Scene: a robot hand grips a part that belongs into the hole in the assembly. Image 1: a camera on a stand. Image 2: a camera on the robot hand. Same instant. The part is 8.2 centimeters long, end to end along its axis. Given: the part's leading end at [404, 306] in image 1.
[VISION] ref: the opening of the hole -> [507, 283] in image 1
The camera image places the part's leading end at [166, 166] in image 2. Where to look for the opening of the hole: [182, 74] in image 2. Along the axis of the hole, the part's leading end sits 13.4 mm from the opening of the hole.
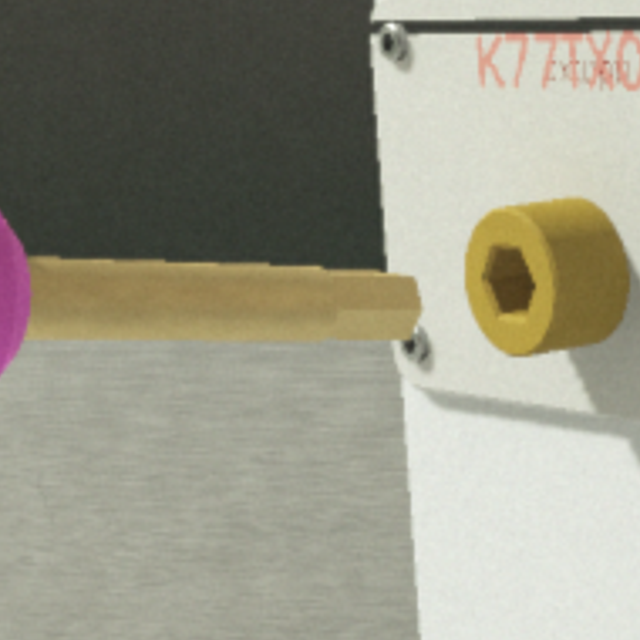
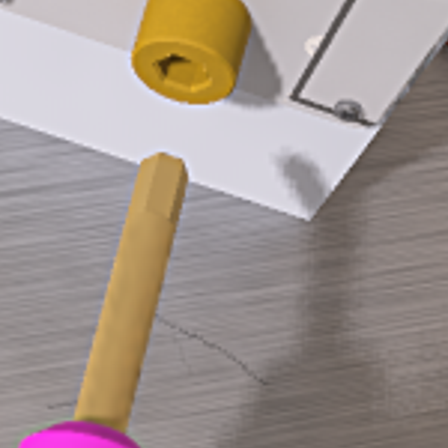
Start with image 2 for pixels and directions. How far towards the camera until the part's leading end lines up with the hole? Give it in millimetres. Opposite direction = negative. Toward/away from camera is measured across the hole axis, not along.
0
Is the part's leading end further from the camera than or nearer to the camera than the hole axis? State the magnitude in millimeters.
0 mm
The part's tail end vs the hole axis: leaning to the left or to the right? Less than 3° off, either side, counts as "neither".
neither
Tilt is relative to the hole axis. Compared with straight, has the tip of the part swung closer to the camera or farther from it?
farther
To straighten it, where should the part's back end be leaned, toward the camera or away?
It should be leaned away from the camera.
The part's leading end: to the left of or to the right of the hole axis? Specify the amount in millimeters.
right, 1 mm
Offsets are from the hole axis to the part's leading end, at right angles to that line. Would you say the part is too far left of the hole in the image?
No
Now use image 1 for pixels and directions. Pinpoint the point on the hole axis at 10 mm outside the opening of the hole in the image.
[425, 297]
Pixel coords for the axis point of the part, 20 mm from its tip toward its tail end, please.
[223, 302]
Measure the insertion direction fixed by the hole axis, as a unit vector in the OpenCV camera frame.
[0.74, -0.12, 0.66]
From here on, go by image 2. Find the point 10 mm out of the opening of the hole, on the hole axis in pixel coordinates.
[163, 139]
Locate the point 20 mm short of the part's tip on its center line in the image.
[133, 292]
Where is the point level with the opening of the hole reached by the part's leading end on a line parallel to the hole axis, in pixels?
[191, 78]
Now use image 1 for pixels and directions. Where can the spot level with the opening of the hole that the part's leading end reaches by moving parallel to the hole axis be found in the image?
[516, 287]
